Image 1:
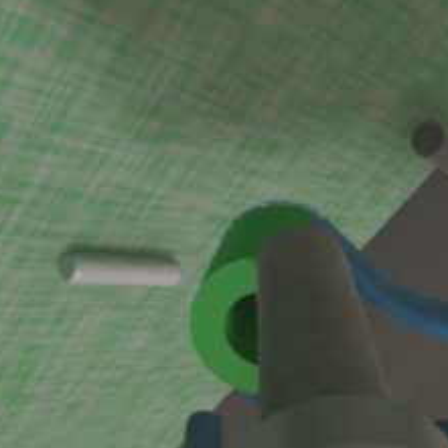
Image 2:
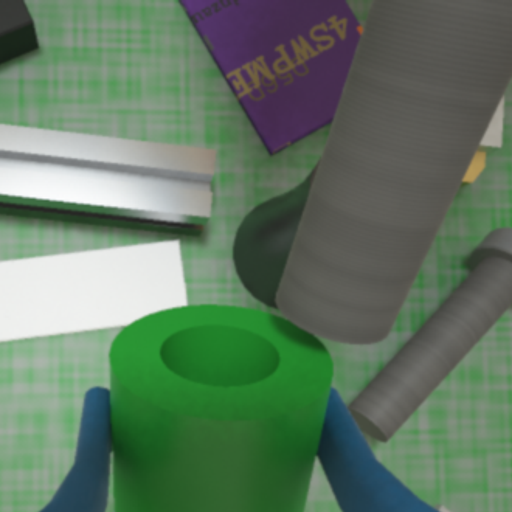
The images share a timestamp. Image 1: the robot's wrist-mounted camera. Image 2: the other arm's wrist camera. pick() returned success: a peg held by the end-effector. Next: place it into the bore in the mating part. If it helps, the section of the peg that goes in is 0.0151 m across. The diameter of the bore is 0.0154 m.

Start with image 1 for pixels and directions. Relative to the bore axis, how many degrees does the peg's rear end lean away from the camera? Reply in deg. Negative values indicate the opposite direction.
-5.5
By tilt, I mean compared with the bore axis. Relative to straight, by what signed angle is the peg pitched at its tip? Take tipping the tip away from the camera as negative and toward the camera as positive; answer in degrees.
-5.5°
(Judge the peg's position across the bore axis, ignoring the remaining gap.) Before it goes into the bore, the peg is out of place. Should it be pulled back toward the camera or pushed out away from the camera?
Pushed out
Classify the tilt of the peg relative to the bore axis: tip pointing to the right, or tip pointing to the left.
left
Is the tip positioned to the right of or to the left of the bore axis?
right
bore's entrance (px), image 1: (265, 330)
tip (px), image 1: (301, 268)
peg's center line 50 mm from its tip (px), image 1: (327, 424)
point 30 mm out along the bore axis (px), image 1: (239, 424)
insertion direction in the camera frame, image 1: [0.15, -0.56, 0.81]
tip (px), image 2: (332, 311)
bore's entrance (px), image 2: (219, 353)
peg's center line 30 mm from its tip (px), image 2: (433, 57)
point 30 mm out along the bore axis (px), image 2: (241, 98)
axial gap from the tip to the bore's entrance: 3.9 mm
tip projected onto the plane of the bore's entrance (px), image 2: (327, 337)
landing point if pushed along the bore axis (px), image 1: (303, 259)
